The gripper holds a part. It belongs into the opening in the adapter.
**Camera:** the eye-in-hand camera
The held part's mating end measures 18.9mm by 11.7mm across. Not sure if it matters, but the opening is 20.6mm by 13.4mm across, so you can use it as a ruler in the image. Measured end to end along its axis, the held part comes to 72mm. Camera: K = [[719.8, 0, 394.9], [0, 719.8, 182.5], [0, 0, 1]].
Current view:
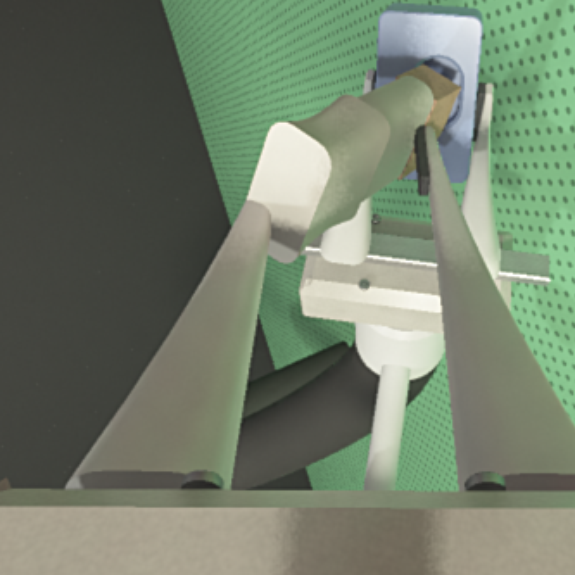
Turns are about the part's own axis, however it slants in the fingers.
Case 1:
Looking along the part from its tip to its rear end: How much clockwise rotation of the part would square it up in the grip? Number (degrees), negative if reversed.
20.7
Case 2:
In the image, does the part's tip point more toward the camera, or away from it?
away
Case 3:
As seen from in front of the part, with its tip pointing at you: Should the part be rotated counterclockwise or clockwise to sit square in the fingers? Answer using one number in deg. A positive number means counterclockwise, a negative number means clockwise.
-20.7
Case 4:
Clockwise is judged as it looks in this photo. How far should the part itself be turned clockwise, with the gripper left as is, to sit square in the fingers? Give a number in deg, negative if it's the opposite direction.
-20.7
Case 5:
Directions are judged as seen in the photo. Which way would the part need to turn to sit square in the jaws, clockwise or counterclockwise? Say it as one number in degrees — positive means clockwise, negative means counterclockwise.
-20.7
